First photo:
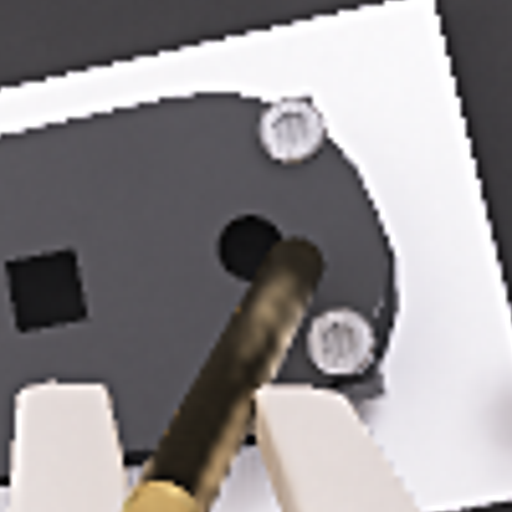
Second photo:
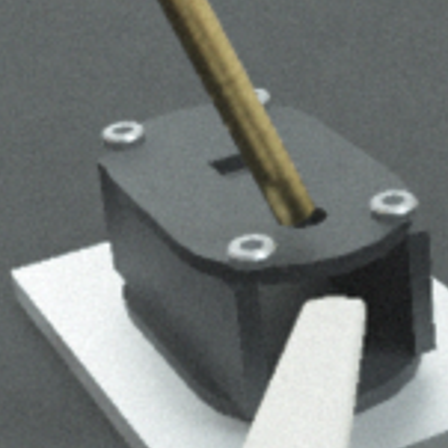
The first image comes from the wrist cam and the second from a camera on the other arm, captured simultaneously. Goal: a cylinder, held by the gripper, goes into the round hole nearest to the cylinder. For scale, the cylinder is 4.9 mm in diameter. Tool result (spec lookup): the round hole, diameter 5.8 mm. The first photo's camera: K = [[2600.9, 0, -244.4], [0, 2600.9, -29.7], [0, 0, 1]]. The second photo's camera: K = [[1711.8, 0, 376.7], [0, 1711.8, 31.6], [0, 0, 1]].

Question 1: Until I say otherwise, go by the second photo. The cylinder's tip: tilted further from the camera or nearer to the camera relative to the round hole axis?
Further

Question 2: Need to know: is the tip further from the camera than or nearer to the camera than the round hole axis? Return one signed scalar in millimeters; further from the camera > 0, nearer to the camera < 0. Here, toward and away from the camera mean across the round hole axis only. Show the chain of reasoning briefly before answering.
Tip at (297, 215), round hole at (303, 216)
Gap along the axis ≈ 2.4 mm
Pushed straight in, it lands at (299, 234)
Its miss has a component of 16.6 px nearer to the camera
Scale that way ≈ 3.82 px/mm
Offset = 16.6 / 3.82 = 4.3 mm
=> -4.3

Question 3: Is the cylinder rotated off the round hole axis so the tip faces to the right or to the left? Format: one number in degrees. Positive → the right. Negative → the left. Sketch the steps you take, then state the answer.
Tip at (297, 215)
20 mm back along its center line: (222, 76)
If it were straight, that would be at (281, 58)
The difference has a component of 60.3 px to the left
At about 8.86 px/mm, that's 60.3 / 8.86 = 6.8 mm
Its tail end leans asin(6.8 / 20) = 20° that way, so its tip points to the right
=> 20
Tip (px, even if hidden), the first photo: (295, 263)
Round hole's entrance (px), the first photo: (250, 248)
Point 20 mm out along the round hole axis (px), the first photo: (223, 215)
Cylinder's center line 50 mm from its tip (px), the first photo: (209, 427)
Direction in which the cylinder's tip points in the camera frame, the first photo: [0.31, -0.12, 0.94]
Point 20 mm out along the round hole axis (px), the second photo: (288, 63)
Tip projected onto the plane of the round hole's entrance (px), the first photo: (298, 266)

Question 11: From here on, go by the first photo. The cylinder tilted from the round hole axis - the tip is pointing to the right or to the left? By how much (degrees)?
Right, 3°

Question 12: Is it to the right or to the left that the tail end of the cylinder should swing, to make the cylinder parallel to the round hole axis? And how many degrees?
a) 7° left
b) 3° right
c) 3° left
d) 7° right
b
